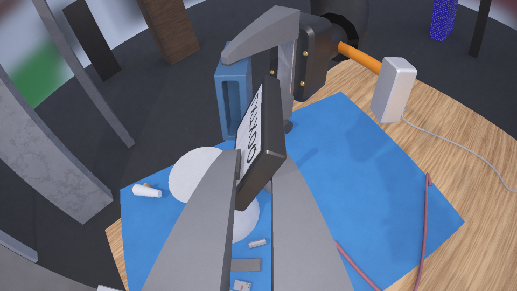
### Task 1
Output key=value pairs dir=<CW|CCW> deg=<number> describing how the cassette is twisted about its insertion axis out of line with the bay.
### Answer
dir=CW deg=25

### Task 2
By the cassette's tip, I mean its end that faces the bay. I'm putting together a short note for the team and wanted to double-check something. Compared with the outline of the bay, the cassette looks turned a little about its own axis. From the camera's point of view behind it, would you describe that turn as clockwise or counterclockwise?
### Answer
Clockwise

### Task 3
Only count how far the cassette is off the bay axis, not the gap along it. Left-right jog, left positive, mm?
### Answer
16.4 mm

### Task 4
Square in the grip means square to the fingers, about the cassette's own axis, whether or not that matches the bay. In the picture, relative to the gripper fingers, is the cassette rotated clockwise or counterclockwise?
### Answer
It's rotated clockwise.

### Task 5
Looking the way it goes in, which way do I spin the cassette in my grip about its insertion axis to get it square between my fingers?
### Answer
Counterclockwise

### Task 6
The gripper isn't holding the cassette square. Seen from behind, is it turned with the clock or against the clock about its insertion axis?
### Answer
It's turned with the clock.

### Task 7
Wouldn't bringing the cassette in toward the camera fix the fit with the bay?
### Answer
No
